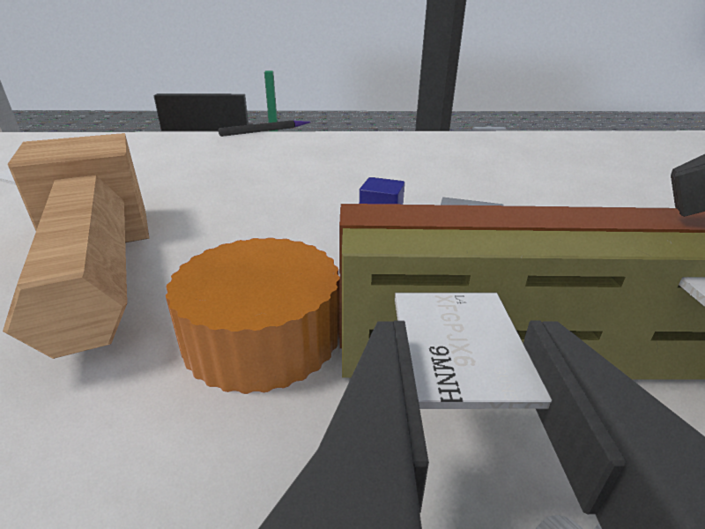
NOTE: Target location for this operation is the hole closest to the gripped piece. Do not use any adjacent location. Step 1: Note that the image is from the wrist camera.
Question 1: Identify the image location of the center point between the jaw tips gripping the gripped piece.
(462, 343)

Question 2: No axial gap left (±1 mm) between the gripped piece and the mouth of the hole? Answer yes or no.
no

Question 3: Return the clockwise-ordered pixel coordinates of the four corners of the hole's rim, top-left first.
(371, 274), (470, 275), (468, 285), (371, 285)

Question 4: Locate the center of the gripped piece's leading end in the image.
(445, 296)

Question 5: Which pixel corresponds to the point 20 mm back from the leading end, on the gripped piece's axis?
(465, 356)

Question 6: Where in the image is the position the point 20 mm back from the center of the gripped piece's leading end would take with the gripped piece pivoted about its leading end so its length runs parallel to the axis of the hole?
(465, 356)

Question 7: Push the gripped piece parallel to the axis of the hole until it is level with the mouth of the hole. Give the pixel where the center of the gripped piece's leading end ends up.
(439, 276)

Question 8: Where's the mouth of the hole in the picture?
(420, 280)

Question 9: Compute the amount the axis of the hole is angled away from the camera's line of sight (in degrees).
35

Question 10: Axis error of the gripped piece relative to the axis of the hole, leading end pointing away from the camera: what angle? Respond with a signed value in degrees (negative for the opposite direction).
0
